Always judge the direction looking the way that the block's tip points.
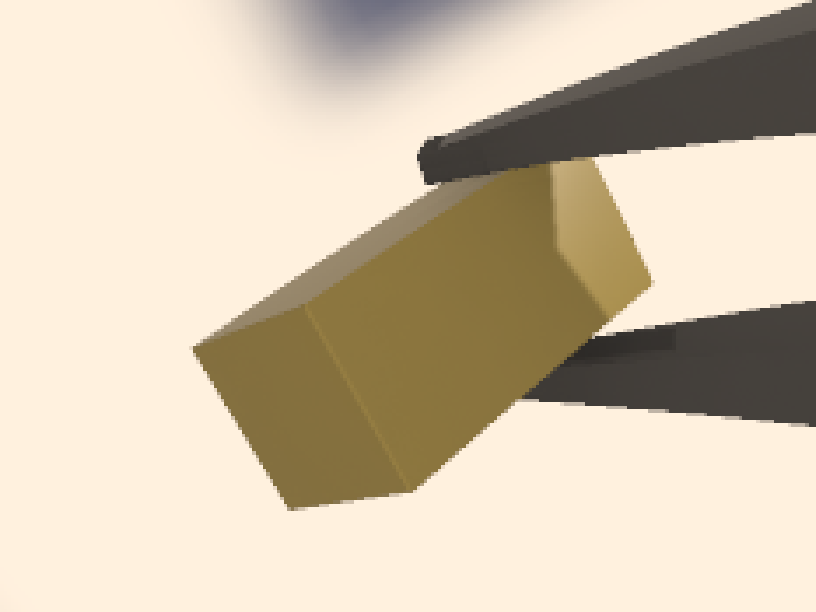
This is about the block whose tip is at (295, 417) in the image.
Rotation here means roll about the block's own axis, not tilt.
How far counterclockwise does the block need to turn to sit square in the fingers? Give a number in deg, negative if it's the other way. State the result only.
16
